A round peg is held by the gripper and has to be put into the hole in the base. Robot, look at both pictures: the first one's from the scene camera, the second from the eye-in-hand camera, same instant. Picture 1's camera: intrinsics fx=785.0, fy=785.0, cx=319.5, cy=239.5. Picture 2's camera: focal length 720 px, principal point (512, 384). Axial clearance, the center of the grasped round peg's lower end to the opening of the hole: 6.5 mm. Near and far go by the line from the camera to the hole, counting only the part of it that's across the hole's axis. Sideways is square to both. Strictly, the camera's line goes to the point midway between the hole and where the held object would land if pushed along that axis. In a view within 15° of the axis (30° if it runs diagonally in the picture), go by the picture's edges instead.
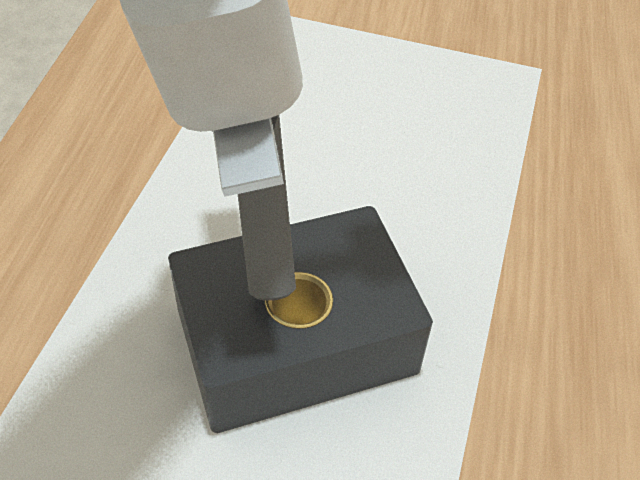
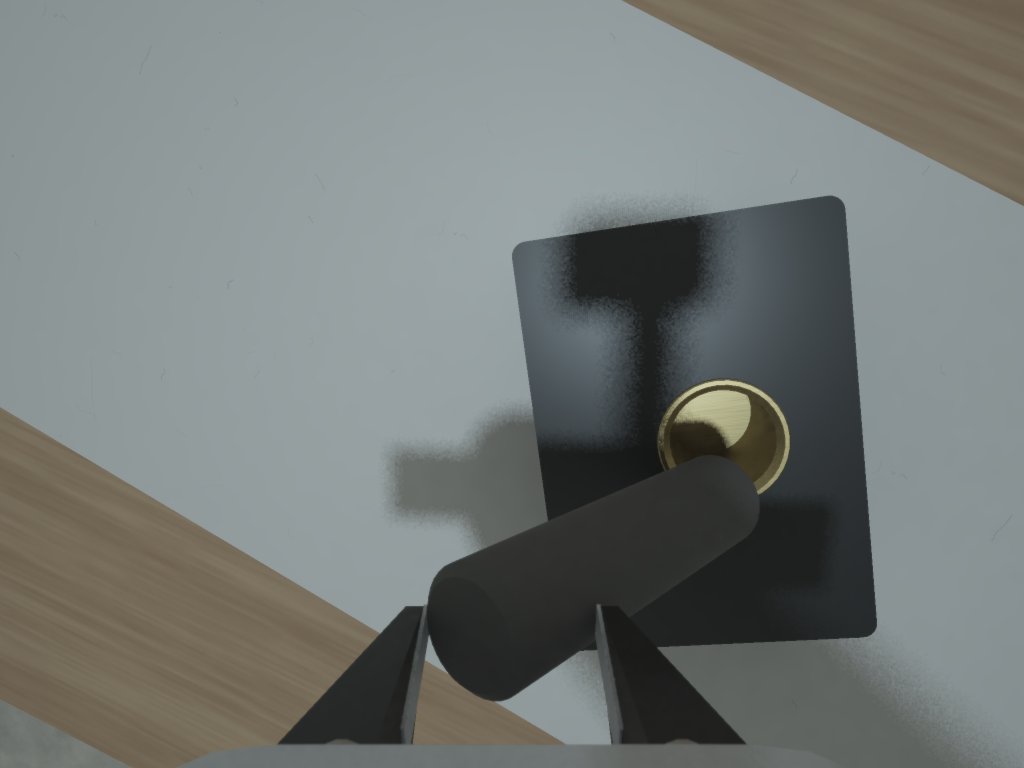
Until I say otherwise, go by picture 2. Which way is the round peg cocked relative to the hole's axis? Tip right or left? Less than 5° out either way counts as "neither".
right
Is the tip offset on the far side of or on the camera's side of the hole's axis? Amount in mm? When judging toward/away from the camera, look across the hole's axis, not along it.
11.2 mm to the far side
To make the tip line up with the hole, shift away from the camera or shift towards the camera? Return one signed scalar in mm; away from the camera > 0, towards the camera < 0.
-11.2
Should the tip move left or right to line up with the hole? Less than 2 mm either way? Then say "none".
right
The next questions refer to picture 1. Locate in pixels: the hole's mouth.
(299, 298)
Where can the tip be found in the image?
(272, 292)
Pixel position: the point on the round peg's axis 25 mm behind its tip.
(267, 245)
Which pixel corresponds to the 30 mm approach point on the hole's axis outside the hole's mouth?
(300, 262)
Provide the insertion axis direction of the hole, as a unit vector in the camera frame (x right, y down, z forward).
[-0.03, 0.64, 0.77]
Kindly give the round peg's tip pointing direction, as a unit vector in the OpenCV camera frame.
[0.08, 0.94, 0.33]
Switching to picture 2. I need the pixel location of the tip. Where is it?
(718, 498)
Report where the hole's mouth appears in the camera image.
(723, 443)
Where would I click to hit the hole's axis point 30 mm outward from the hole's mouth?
(740, 473)
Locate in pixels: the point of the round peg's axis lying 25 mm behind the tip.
(671, 523)
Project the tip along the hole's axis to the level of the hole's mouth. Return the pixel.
(715, 490)
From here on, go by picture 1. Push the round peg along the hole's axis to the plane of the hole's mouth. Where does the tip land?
(273, 300)
